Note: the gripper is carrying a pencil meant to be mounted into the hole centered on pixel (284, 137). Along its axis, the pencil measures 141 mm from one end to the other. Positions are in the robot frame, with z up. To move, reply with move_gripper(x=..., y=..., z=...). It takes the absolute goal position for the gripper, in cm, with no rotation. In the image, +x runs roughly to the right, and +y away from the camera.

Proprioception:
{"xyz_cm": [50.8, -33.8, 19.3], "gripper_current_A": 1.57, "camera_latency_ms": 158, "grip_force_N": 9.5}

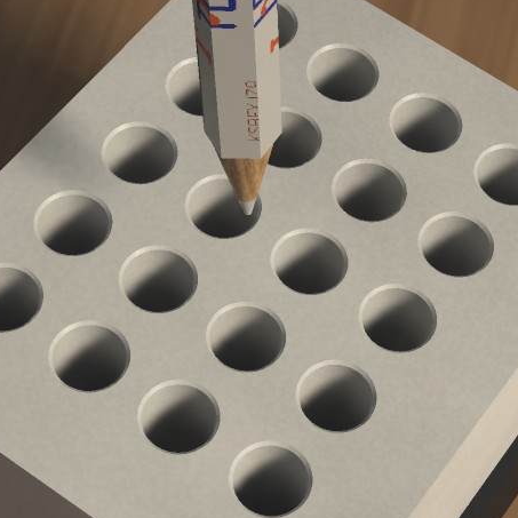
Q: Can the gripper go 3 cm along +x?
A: move_gripper(x=53.8, y=-33.8, z=19.3)

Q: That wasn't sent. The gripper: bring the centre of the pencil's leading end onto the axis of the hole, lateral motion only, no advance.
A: move_gripper(x=51.0, y=-31.2, z=19.3)
